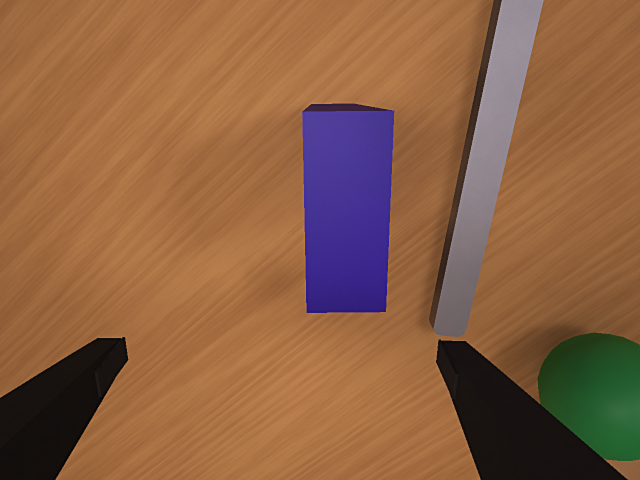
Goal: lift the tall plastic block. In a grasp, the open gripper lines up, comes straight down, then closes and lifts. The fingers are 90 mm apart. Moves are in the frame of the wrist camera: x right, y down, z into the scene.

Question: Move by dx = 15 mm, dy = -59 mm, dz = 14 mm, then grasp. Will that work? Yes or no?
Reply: Yes
